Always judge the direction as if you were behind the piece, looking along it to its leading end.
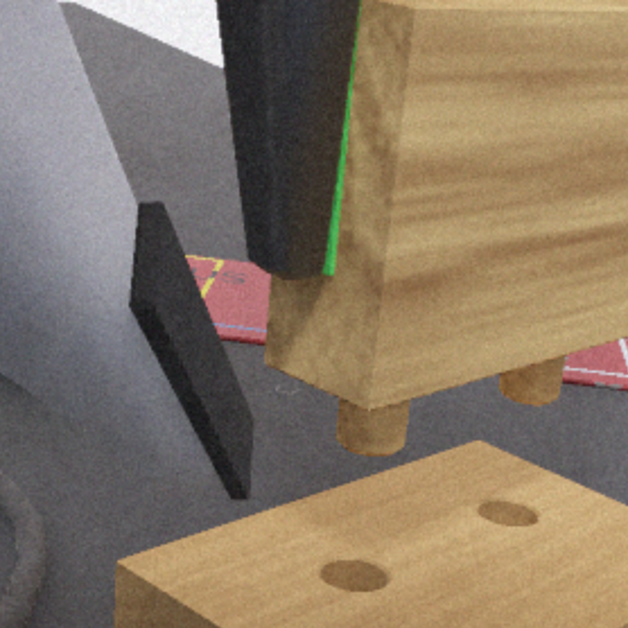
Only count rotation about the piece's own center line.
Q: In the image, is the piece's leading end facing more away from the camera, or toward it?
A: away
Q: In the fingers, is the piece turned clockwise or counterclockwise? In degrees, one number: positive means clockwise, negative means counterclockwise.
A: 0.0
